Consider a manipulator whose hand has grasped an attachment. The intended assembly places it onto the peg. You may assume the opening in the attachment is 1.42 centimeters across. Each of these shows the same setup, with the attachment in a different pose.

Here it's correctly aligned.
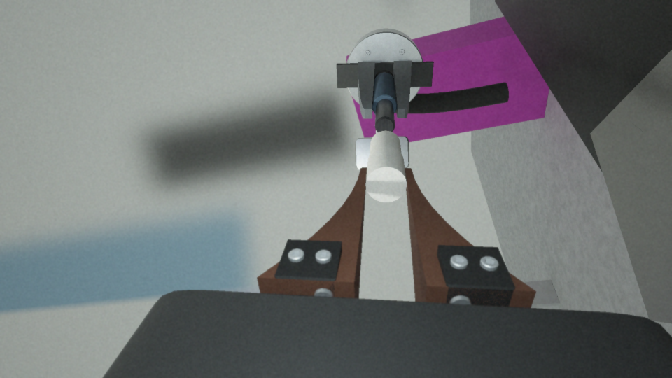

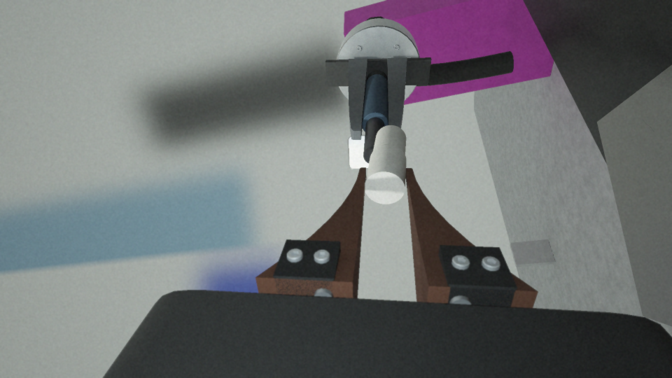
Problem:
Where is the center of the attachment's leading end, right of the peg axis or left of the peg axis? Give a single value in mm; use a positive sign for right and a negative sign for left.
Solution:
10.0

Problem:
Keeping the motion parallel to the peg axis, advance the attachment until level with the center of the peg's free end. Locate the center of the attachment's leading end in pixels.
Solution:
[390, 137]

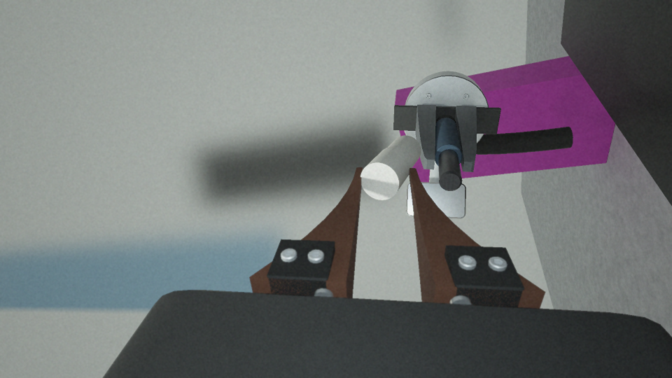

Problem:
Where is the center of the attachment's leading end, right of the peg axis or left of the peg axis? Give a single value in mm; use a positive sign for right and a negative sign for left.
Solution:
-25.9

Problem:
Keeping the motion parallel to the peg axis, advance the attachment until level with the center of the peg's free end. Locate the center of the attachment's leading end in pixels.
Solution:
[406, 148]

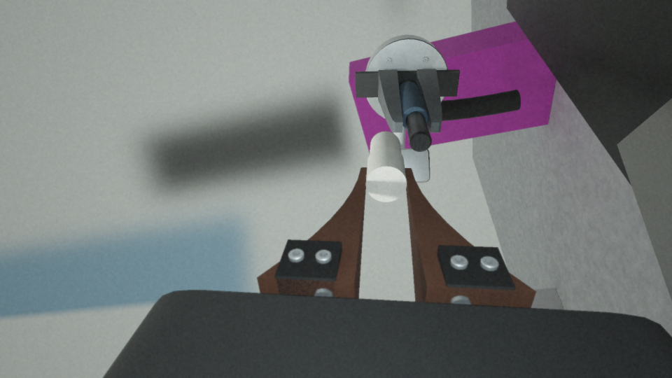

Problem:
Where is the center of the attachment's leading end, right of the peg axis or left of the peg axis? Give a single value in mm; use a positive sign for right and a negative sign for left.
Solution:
-20.6

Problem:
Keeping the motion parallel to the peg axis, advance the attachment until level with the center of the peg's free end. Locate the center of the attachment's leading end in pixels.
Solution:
[385, 141]

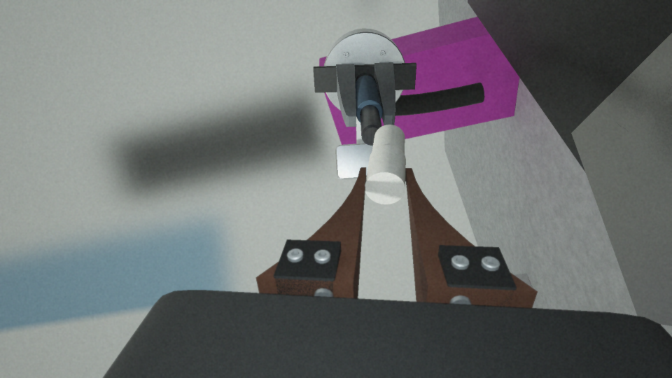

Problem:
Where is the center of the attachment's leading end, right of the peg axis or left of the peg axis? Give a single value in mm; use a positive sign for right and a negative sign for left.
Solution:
9.5

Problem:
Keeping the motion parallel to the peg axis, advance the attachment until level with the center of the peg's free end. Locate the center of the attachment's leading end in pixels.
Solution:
[388, 135]

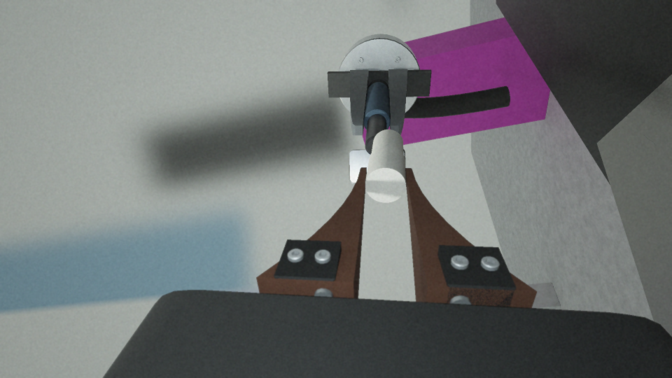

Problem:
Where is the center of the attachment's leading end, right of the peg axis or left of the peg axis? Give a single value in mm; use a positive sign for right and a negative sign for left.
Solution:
7.1

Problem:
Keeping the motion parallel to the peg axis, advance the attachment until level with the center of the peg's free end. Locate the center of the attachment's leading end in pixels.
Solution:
[388, 142]

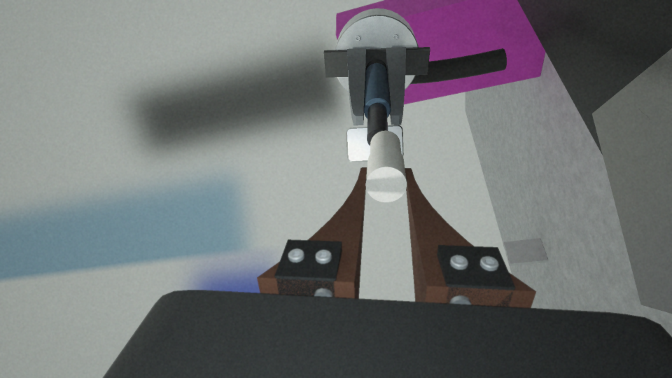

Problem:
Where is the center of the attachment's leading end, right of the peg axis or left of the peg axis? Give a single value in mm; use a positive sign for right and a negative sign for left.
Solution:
4.3

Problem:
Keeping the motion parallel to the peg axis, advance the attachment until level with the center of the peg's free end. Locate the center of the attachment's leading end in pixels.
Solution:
[385, 140]
